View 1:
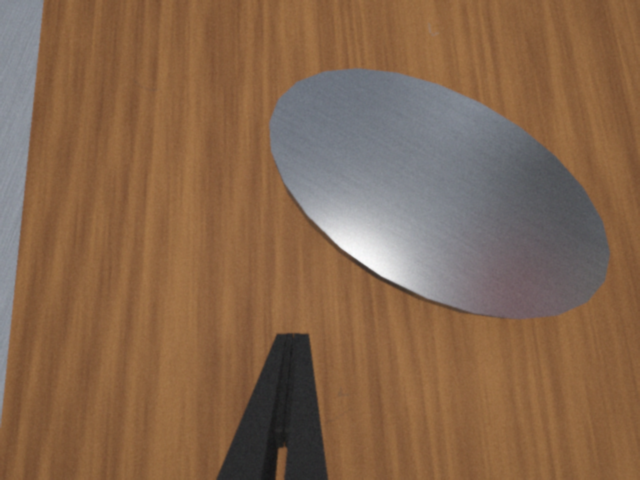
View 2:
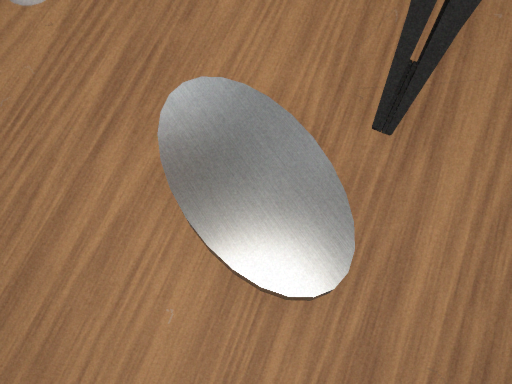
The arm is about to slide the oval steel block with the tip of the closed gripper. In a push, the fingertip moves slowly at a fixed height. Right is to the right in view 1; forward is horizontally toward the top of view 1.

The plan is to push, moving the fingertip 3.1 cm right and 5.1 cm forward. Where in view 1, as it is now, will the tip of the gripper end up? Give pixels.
(384, 191)

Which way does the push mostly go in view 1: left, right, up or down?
up

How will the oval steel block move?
It slides, and turns clockwise by about 15° (seen from above).

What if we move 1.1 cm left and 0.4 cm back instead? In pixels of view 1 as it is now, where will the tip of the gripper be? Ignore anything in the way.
(258, 352)

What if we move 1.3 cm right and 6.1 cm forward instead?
(332, 163)
